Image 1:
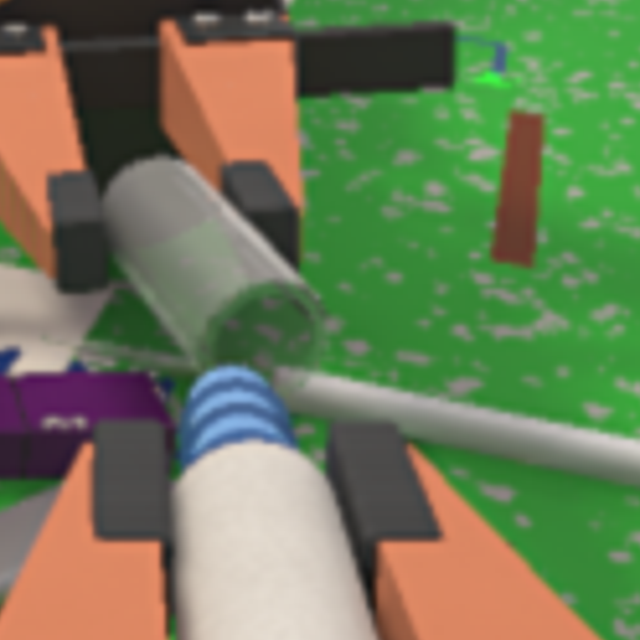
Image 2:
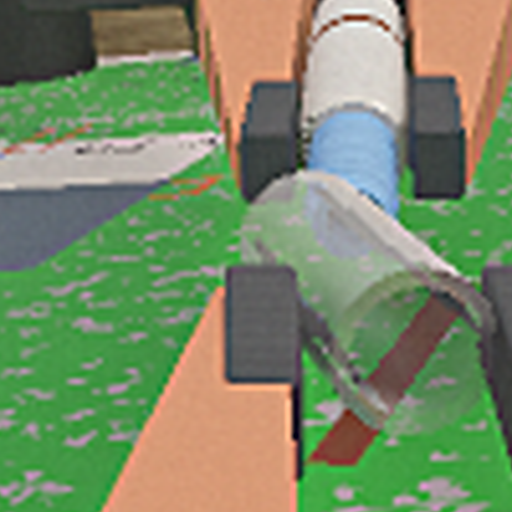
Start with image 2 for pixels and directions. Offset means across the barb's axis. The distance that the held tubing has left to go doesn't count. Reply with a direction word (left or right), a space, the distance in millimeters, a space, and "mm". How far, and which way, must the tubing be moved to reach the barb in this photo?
right 4.1 mm
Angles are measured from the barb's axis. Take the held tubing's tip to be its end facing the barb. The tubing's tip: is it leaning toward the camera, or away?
away
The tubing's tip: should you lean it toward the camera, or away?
toward
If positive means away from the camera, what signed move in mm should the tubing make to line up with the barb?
+2.0 mm
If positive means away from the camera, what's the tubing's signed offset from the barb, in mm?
-2.0 mm
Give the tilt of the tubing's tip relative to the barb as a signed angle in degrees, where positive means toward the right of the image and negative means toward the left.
-16°
